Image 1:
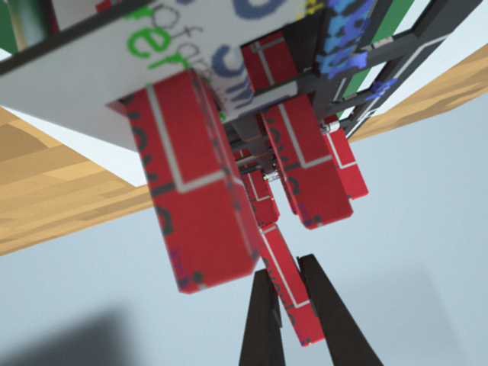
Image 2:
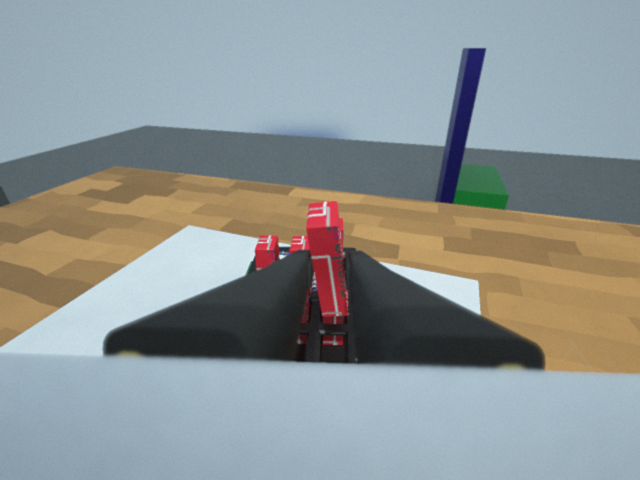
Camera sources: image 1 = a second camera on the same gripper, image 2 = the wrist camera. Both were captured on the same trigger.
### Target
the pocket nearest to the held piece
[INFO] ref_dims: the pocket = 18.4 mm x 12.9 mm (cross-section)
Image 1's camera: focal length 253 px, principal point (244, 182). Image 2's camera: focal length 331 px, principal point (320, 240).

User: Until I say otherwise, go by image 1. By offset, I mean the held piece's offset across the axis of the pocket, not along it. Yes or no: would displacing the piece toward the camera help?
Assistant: No
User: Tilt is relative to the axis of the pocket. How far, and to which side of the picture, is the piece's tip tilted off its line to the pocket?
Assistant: 6° to the left
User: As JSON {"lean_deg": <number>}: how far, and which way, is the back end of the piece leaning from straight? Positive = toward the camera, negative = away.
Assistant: {"lean_deg": 8}
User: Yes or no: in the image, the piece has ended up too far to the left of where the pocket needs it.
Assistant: Yes
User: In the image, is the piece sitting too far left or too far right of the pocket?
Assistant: Left
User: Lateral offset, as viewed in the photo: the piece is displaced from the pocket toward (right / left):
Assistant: Left
